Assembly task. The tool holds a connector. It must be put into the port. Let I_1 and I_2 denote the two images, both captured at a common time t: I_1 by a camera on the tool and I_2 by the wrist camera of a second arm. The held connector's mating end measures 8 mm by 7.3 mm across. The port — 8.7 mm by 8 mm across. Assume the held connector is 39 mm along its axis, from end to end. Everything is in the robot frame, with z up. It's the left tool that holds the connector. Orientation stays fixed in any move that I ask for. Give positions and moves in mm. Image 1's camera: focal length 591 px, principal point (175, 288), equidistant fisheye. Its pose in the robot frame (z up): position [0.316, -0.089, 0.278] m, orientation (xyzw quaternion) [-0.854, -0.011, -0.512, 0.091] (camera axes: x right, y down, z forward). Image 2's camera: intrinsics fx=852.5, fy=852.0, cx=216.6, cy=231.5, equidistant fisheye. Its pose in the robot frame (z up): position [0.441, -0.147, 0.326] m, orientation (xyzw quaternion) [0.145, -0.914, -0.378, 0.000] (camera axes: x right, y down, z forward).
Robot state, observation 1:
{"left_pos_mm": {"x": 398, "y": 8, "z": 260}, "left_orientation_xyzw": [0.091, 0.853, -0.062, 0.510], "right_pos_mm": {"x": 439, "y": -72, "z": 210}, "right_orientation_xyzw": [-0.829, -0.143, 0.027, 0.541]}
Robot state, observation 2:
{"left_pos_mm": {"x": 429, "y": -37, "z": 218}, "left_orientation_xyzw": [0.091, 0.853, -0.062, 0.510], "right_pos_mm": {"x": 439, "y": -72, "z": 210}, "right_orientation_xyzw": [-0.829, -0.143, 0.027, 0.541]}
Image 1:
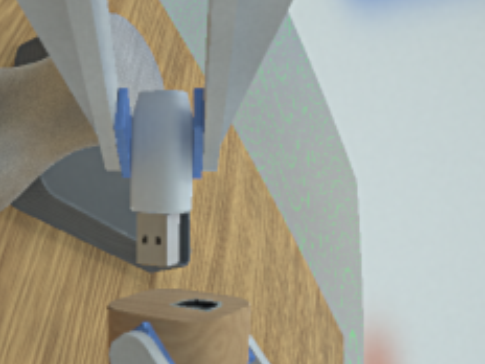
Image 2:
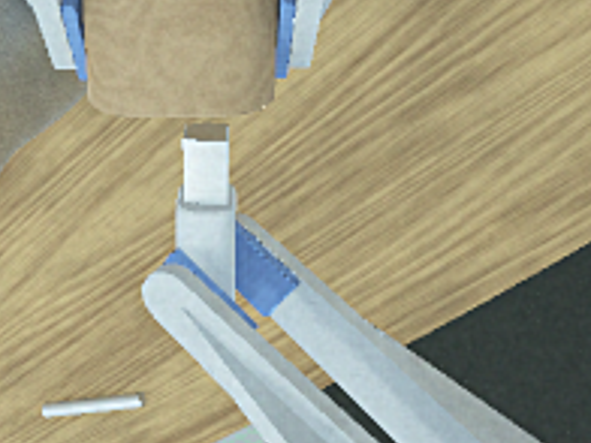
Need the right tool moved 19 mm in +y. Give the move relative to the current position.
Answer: {"x": 0, "y": 19, "z": 0}

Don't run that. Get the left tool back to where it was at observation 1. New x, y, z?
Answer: {"x": 398, "y": 8, "z": 260}
